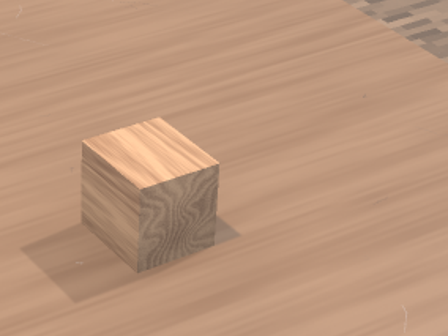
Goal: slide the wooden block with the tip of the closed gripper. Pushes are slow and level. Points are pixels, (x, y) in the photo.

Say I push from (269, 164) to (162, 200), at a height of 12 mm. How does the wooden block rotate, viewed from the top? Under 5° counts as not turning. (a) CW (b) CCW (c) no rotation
c
